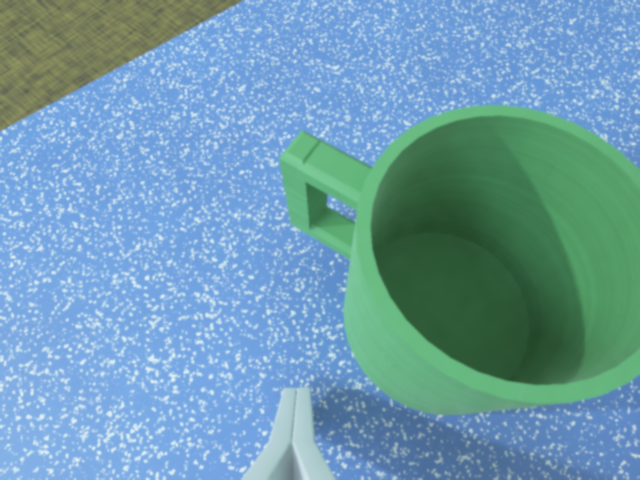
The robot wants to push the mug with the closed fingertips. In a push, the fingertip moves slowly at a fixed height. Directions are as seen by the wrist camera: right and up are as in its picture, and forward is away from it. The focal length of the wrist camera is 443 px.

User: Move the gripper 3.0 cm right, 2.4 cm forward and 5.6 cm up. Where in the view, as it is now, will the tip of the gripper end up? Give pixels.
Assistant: [375, 246]

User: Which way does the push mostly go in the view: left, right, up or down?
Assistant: up

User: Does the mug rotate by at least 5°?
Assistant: Yes.

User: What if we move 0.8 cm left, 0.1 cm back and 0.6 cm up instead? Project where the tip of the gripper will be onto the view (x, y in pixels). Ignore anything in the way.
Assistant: [273, 391]

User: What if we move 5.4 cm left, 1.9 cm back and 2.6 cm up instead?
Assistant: [118, 346]
